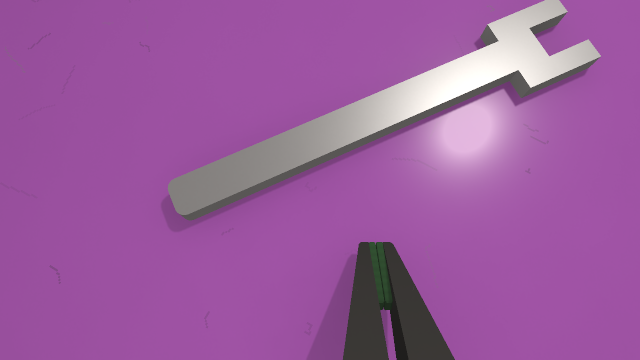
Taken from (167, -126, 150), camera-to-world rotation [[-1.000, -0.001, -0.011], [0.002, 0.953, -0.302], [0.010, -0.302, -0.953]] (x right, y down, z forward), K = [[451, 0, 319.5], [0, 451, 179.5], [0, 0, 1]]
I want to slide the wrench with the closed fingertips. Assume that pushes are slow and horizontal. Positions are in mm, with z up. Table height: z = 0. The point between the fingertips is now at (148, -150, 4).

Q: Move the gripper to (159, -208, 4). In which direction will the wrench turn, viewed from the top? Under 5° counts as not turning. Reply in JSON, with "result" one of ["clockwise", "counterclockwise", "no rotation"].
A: {"result": "clockwise"}
